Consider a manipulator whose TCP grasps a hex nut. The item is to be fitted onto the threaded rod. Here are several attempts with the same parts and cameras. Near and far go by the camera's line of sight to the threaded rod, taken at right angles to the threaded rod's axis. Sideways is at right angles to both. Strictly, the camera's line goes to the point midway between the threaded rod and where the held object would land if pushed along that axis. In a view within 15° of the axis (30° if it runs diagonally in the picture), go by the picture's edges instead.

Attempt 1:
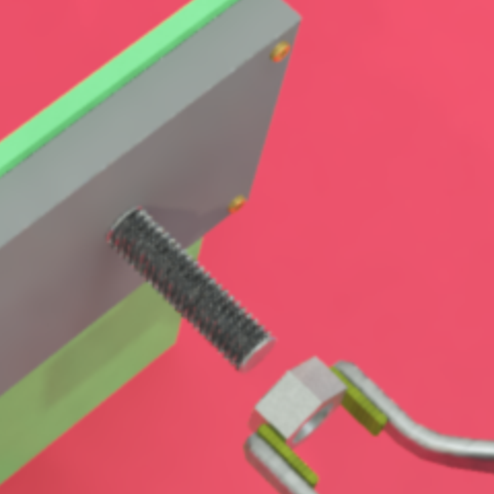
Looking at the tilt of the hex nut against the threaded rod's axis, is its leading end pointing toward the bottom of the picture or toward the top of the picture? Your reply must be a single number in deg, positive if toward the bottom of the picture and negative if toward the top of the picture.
0.0
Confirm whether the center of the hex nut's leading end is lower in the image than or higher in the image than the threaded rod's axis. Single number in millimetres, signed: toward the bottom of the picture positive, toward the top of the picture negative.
2
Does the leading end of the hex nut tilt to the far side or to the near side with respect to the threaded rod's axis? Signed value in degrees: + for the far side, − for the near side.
0.0
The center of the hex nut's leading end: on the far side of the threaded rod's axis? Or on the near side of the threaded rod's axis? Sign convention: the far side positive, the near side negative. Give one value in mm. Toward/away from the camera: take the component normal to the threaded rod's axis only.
4
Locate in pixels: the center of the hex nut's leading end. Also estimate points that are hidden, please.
(280, 390)
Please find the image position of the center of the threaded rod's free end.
(258, 356)
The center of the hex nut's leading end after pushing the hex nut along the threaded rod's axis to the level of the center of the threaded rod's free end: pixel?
(255, 366)

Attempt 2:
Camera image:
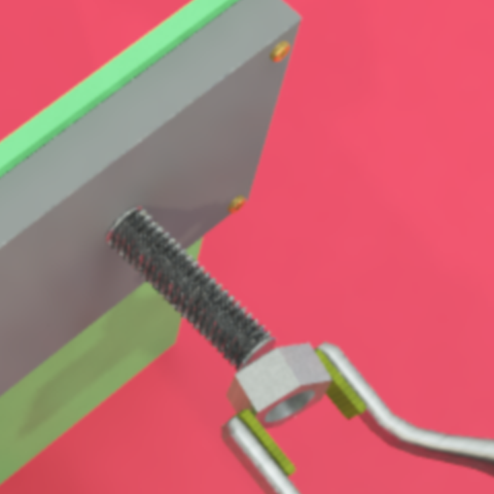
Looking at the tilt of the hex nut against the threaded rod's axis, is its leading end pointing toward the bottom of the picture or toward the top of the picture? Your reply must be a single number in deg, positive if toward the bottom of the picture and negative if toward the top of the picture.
-13.8
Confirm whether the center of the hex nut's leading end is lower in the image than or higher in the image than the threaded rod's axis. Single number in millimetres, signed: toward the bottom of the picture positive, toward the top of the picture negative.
1
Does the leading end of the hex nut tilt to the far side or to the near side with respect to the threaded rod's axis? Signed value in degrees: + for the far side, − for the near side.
5.5
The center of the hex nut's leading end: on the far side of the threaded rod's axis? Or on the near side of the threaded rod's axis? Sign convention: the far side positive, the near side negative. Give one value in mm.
1
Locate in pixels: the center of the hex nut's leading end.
(266, 367)
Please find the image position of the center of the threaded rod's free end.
(258, 356)
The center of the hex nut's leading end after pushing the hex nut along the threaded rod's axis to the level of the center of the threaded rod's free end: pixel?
(257, 359)

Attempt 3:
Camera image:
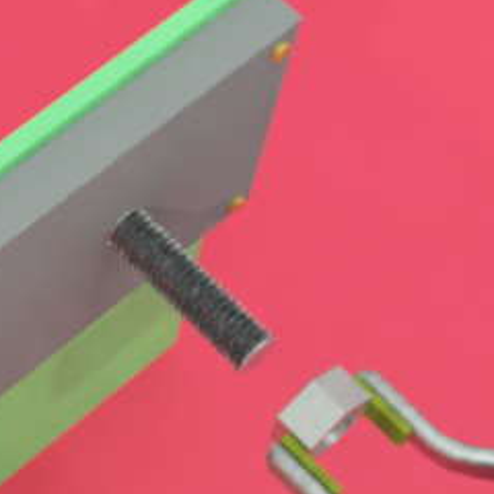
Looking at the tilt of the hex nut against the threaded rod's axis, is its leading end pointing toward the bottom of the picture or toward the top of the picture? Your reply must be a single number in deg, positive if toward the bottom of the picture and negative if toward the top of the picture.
0.0
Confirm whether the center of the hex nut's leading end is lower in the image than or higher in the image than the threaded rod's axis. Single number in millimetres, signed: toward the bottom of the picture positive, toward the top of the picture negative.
0
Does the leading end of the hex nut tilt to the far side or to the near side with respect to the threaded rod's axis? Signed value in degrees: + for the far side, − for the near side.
0.0
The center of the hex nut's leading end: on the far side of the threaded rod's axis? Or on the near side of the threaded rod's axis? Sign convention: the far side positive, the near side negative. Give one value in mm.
0
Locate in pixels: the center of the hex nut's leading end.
(303, 399)
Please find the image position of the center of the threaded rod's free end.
(258, 356)
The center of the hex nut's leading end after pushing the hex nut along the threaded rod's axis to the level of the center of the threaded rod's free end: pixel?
(258, 356)

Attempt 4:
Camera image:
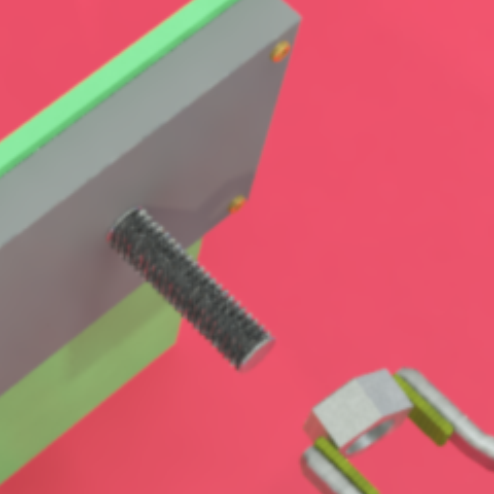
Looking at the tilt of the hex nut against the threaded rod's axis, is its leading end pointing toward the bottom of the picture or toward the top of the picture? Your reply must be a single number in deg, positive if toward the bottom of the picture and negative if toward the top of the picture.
-10.1
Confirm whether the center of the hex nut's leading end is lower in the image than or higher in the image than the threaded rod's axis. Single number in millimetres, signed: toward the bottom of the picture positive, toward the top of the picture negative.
-5
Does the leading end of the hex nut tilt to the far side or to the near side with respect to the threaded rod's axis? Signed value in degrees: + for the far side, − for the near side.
2.7
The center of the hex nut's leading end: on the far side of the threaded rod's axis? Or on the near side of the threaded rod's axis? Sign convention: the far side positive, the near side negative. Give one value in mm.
-9
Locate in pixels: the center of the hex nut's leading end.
(342, 397)
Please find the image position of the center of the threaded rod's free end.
(258, 356)
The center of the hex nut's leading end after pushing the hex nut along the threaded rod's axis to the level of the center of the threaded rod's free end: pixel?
(272, 328)

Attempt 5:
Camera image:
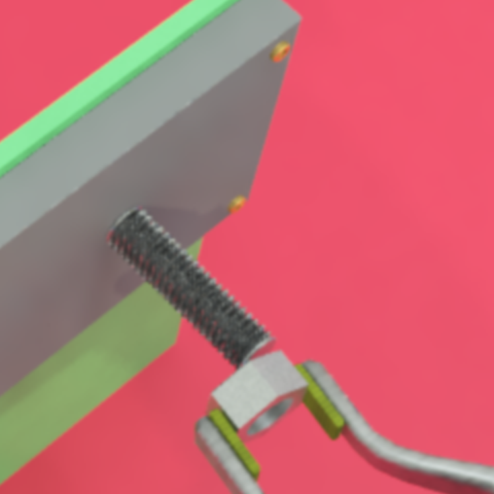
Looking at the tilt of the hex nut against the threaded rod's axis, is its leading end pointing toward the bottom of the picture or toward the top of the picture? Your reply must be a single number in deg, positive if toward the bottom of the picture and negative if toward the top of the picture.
-6.5
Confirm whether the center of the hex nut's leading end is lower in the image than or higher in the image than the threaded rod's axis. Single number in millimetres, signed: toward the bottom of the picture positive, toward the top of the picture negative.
5
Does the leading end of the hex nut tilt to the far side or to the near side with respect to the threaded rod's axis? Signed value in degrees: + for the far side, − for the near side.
3.0
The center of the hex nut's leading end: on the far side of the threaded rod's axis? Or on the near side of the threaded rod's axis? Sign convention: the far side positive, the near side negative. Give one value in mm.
-2
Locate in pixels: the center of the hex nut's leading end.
(241, 380)
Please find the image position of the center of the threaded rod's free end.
(258, 356)
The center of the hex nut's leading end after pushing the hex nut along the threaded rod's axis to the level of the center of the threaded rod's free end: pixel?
(236, 375)
